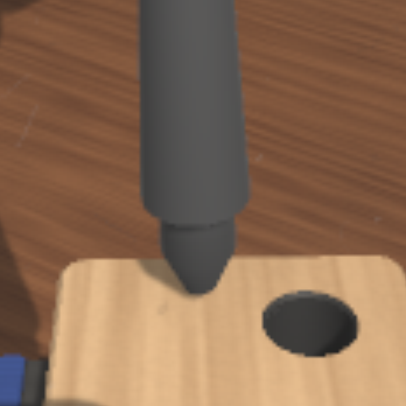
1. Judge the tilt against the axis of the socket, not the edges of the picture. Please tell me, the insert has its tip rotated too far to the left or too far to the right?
Too far to the right.
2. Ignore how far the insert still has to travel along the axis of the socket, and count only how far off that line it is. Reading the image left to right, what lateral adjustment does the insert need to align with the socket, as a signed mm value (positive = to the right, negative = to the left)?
+9.6 mm
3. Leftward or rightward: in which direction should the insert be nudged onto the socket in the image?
Rightward
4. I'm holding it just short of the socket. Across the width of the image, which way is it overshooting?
To the left.
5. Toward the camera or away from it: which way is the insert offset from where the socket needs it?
Away
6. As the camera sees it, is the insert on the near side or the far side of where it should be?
the far side
